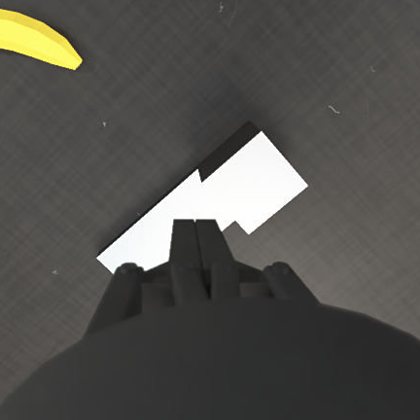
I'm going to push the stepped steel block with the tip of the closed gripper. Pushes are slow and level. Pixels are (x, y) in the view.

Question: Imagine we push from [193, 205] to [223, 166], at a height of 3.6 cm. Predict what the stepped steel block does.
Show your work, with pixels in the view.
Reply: In the view, it goes mostly up.
The center of mass is at [221, 194]. Projected to the push's height, it's at [224, 201].
The push's line passes left of the center of mass.
Pushing up, left of the center of mass, turns it clockwise.
Answer: It slides, and turns clockwise by about 15° (seen from above).
